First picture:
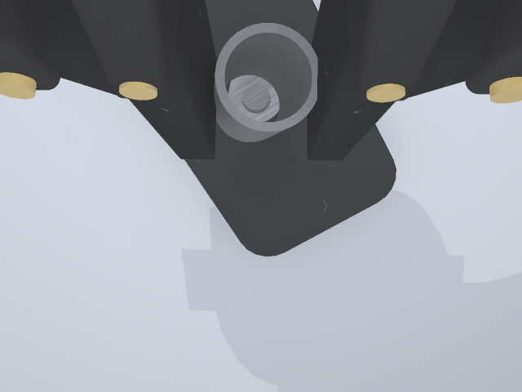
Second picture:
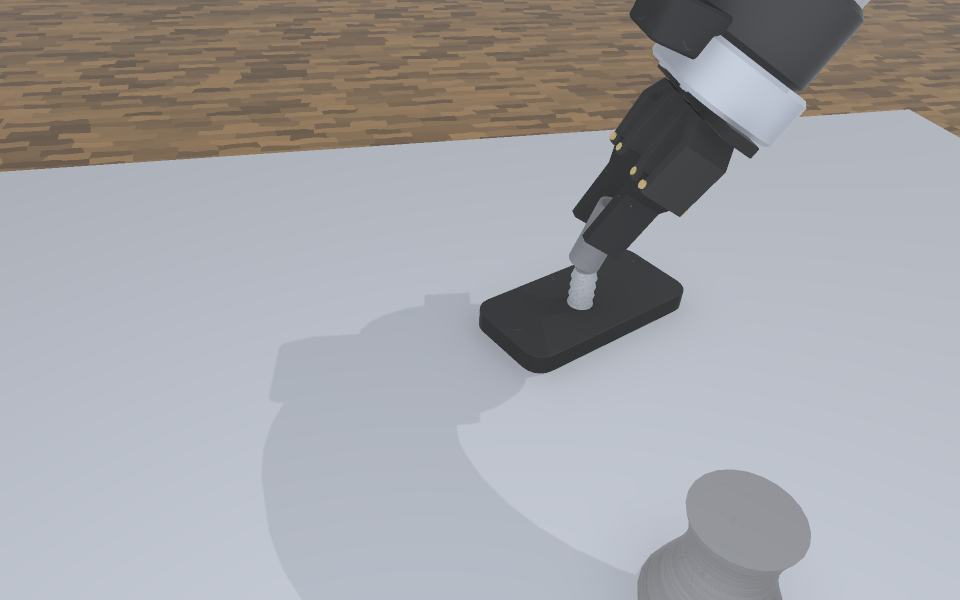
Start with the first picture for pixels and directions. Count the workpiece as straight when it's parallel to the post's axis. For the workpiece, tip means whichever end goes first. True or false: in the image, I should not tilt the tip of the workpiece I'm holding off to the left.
True
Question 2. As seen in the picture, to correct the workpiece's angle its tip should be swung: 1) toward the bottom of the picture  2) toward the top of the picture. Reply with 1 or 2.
2
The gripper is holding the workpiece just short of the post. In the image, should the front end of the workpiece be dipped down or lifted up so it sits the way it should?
up
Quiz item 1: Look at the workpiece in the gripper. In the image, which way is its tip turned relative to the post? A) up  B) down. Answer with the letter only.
B
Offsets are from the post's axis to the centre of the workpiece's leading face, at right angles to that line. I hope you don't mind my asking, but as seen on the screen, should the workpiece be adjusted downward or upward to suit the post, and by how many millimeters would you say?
Upward, 1.1 mm
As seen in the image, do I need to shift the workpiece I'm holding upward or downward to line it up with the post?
upward
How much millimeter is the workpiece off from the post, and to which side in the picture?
1.8 mm to the left
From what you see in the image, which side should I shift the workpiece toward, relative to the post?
The right
